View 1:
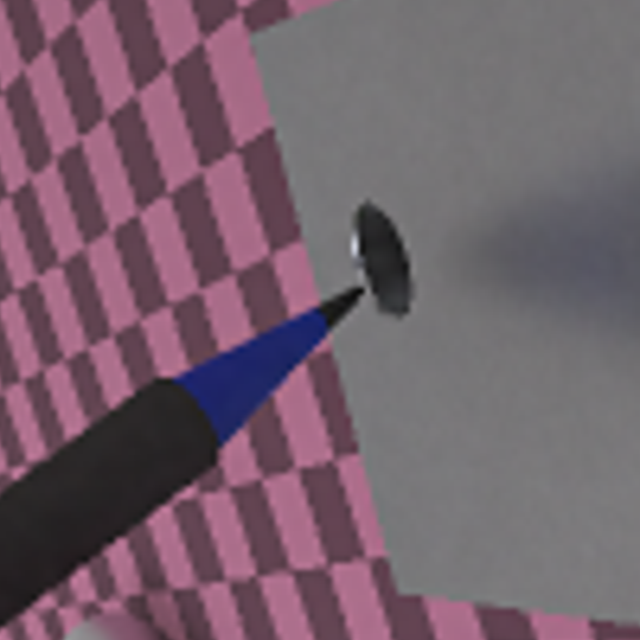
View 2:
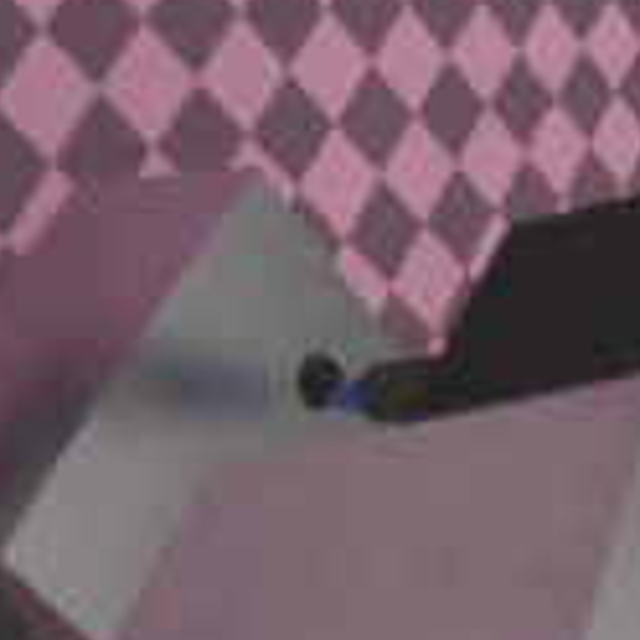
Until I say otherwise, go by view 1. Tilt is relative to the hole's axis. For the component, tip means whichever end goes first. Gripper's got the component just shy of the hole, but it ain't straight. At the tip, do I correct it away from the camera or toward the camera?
Toward

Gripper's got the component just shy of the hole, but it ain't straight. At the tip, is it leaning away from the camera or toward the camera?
Away

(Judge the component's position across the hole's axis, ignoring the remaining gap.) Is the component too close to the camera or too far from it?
Too close

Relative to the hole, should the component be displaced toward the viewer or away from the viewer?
Away from the viewer

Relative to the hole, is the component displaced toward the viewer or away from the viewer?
Toward the viewer

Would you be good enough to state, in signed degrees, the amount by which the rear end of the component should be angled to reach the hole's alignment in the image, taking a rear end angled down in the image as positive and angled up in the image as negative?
-16°

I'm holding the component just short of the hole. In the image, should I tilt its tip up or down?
Down

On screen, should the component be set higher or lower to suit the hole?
higher
